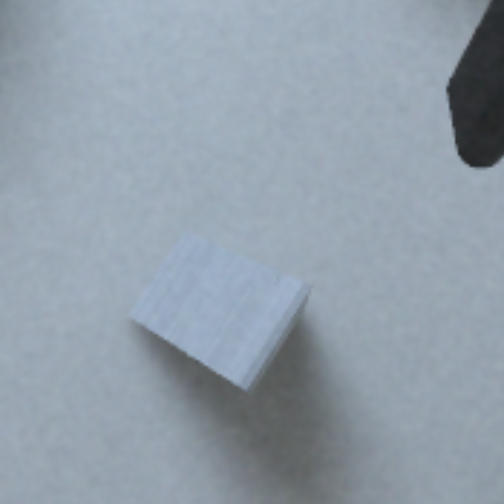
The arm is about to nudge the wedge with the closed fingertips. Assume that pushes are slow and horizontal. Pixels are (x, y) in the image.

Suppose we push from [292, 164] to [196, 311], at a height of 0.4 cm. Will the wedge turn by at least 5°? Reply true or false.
true
